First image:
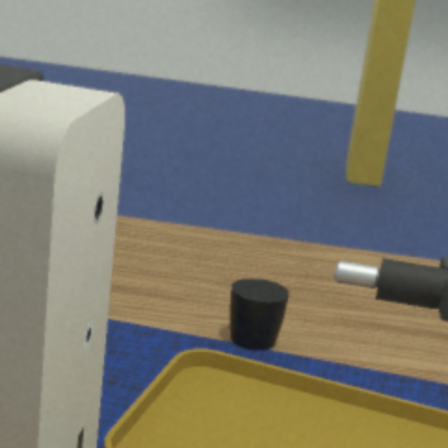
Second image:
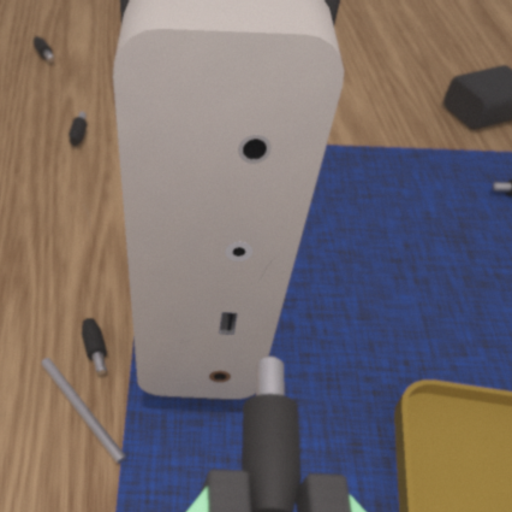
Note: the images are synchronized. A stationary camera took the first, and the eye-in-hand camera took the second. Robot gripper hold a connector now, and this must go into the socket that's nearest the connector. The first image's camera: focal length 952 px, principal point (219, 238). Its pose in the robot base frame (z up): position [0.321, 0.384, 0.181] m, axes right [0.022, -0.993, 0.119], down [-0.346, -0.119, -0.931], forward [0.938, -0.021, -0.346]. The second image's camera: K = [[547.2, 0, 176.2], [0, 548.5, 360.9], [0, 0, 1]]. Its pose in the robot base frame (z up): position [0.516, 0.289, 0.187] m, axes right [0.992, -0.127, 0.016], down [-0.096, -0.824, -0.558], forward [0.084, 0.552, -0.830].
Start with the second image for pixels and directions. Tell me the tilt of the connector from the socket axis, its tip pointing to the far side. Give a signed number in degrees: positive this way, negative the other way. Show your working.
If it were straight, the connector would be seen about 56° from end-on
It's seen about 54° from end-on
Its back end leans 56 - 54 = 2° to the near side, so its tip points to the far side
So: 2

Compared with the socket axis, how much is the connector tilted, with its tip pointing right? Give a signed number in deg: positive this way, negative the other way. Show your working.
Tip at (269, 362)
30 mm back along its center line: (271, 502)
If it were straight, that would be at (278, 505)
The difference has a component of 7.0 px left
At about 5.84 px/mm, that's 7.0 / 5.84 = 1.2 mm
Its back end leans asin(1.2 / 30) = 2° that way, so its tip points right
So: 2

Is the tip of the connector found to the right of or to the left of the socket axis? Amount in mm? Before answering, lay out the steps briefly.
Tip at (269, 362), socket at (254, 149)
Gap along the axis ≈ 62.2 mm
Pushed straight in, it lands at (257, 169)
Its miss has a component of 1.8 px right
Scale that way ≈ 3.85 px/mm
Offset = 1.8 / 3.85 = 0.5 mm
So: 0.5 mm right
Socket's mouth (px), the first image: (98, 208)
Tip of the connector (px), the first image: (335, 271)
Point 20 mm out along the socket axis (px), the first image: (174, 221)
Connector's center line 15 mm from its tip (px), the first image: (395, 281)
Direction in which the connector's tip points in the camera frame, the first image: [-0.97, -0.16, 0.19]
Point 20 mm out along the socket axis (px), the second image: (257, 200)
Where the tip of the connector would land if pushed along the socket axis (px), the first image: (98, 228)
